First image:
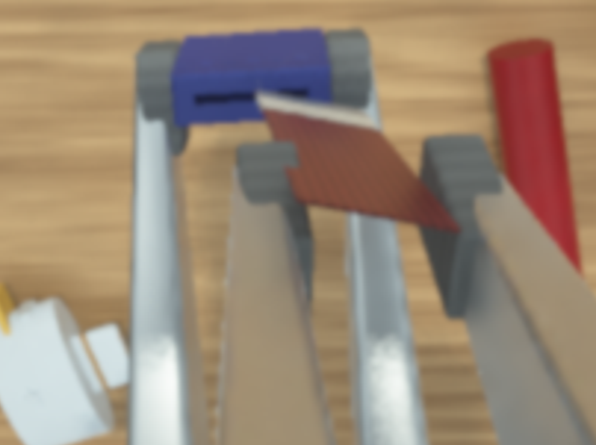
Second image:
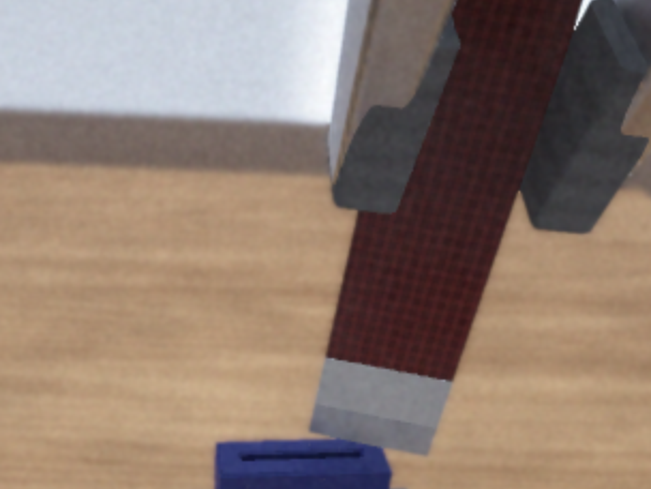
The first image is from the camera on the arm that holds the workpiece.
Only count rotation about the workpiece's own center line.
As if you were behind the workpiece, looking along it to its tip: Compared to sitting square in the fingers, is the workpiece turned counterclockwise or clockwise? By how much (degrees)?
13.5° clockwise
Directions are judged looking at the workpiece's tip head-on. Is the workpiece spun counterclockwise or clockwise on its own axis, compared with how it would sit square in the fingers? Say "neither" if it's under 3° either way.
counterclockwise
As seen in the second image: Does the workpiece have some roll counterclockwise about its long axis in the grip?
no
